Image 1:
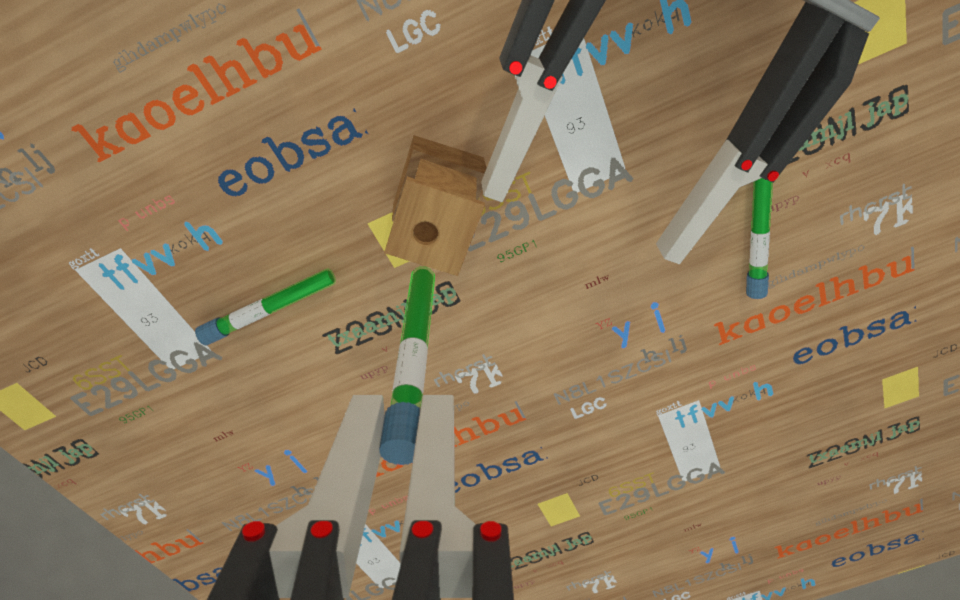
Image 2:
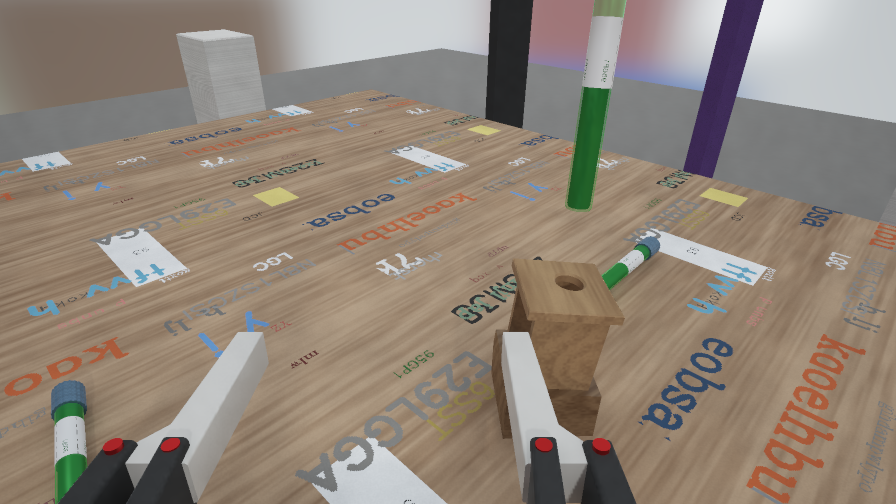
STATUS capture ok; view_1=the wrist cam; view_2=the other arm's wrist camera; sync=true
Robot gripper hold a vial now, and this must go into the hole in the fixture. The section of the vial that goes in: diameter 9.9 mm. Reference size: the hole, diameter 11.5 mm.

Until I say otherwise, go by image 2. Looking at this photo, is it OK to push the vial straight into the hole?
No. Tilt the vial's back end 5.4° right and 6.5° toward the camera, pivoting on its tip. Move the vial 4.1 mm right and 2.7 mm toward the camera. Then slide it straight in.
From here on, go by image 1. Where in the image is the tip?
x=423, y=275
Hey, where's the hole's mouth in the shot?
x=425, y=234
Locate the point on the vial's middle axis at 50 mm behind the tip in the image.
x=411, y=361
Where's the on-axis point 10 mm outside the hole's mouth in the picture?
x=423, y=243
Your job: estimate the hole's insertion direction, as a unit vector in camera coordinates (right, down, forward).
[0.00, -0.51, 0.86]
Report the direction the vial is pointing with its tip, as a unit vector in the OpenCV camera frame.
[0.01, -0.63, 0.78]
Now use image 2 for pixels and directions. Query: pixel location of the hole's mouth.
x=569, y=281
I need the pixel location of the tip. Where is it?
x=577, y=208
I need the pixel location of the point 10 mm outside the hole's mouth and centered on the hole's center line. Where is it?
x=575, y=260
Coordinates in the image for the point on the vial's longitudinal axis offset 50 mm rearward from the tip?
x=600, y=66
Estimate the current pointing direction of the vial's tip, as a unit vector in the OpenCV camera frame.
[-0.05, 0.92, 0.38]
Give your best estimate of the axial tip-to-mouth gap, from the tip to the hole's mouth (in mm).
30.0 mm
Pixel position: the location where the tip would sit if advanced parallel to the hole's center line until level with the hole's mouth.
x=560, y=275
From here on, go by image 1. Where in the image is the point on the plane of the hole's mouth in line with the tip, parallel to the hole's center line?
x=428, y=243
